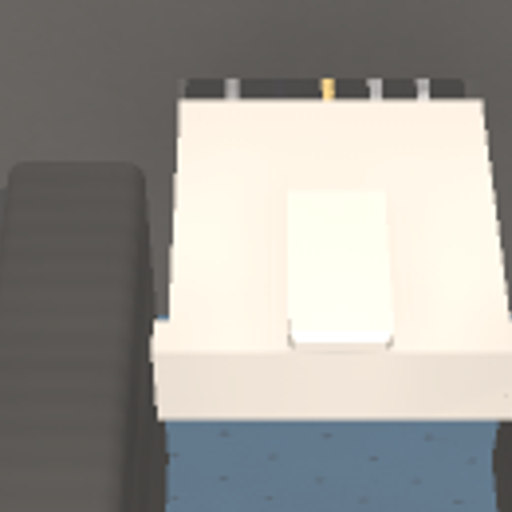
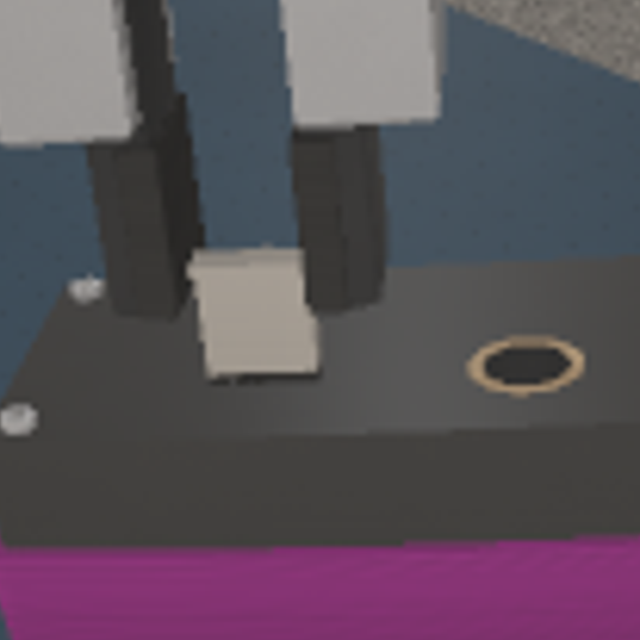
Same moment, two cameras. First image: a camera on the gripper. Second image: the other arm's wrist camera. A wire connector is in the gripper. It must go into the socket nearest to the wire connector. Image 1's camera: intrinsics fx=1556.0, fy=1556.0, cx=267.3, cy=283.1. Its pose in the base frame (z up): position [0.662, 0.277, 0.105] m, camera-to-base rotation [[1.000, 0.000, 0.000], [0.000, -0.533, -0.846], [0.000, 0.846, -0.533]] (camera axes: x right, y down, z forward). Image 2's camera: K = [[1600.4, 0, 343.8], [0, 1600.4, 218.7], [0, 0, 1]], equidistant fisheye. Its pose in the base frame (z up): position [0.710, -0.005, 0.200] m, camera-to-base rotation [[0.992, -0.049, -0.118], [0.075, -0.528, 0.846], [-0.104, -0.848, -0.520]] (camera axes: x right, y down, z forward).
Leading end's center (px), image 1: (329, 131)
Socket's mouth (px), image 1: (328, 112)
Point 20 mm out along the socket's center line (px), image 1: (338, 369)
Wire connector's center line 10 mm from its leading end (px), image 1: (333, 253)
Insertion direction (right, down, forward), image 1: [0.00, -0.76, 0.65]
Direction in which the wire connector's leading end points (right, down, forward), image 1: [0.00, -0.76, 0.65]
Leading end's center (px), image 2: (265, 366)
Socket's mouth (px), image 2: (266, 375)
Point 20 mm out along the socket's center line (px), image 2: (252, 264)
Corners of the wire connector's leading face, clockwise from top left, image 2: (214, 360), (322, 356), (318, 372), (208, 376)
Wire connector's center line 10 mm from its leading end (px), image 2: (258, 311)
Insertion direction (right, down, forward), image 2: [0.09, 0.92, 0.39]
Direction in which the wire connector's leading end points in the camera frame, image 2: [0.09, 0.92, 0.39]
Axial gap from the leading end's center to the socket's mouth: 0.0016 m
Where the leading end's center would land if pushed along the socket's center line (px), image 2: (266, 375)
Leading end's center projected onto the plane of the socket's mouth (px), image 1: (328, 112)
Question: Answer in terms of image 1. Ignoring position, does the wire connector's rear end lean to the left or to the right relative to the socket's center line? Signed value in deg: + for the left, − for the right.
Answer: 0
